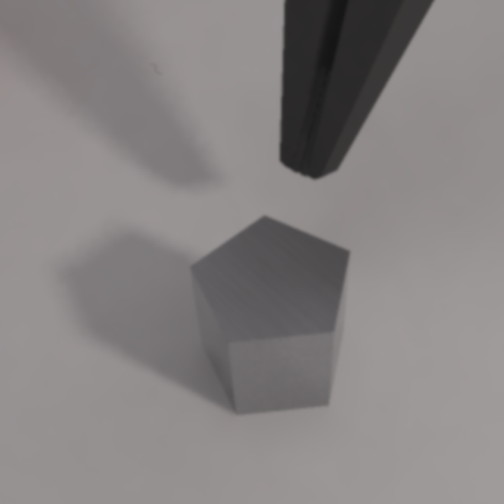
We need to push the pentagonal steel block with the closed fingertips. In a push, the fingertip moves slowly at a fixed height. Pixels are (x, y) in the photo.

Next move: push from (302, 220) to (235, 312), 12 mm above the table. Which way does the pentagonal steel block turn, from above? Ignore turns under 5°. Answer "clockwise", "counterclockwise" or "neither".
counterclockwise
